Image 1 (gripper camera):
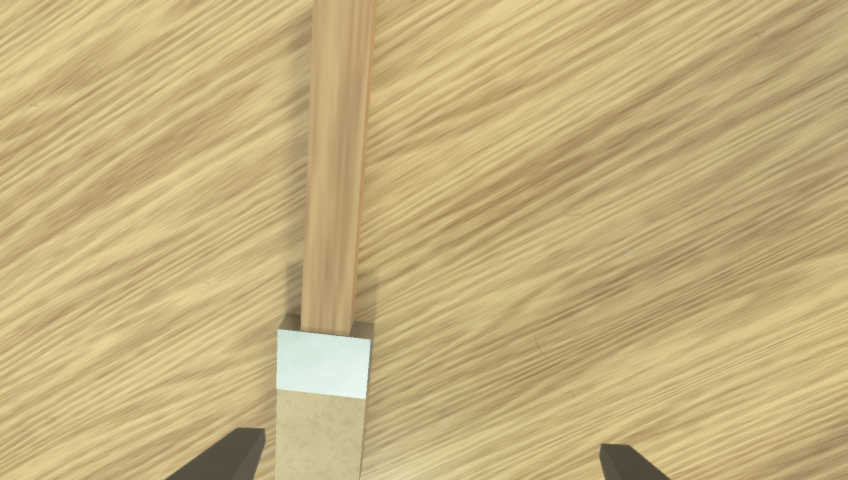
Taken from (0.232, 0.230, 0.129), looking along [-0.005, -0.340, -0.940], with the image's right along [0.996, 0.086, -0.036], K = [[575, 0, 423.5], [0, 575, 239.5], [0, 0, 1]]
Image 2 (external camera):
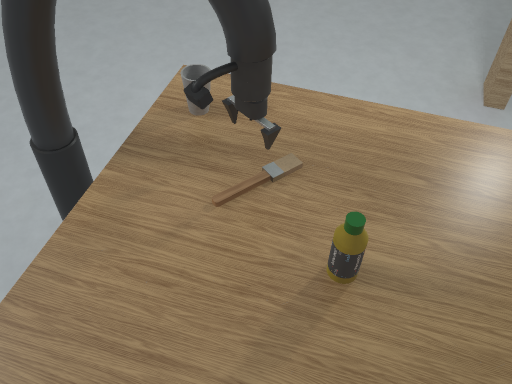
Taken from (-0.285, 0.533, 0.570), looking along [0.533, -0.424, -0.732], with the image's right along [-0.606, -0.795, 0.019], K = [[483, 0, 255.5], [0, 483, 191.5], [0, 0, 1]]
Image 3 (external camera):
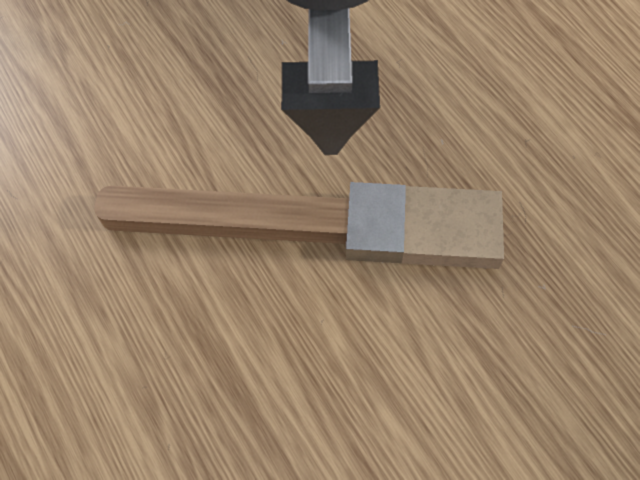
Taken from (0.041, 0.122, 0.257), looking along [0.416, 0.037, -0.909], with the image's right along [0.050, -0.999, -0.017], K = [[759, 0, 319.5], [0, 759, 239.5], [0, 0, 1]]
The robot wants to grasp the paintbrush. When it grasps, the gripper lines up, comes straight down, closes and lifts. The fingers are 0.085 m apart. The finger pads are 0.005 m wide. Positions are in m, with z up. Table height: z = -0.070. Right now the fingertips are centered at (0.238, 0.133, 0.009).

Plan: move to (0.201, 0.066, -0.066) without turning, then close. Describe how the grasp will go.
It's held firmly, and lifts cleanly.

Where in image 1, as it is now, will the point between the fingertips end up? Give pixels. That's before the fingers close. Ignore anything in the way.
(332, 443)

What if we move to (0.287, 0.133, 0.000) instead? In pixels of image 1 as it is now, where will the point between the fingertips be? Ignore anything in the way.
(613, 437)
